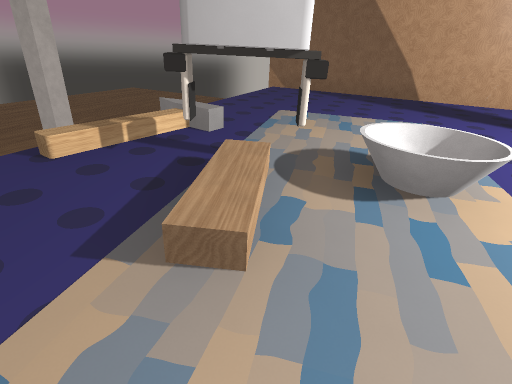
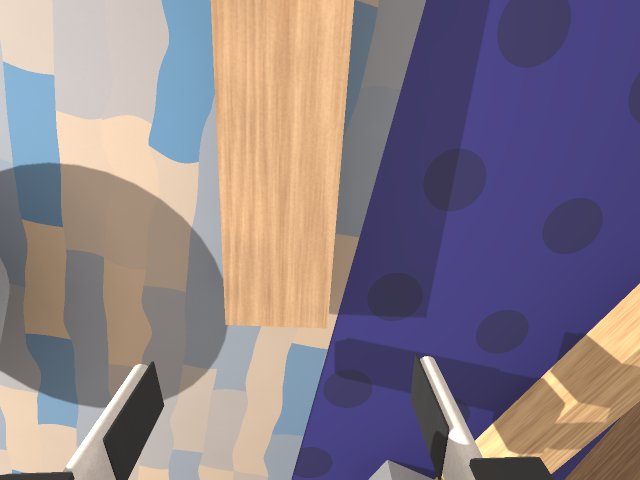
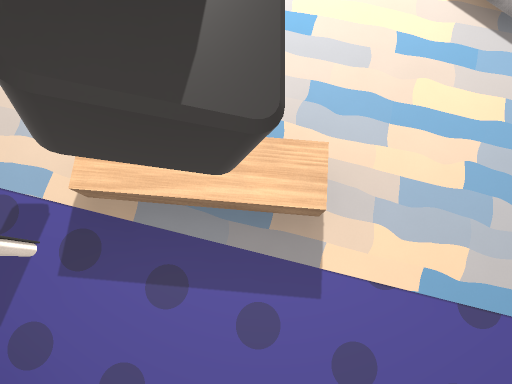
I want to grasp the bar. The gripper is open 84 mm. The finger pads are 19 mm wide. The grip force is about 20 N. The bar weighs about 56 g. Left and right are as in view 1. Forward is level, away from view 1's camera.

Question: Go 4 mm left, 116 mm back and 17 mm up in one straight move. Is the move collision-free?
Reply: Yes.
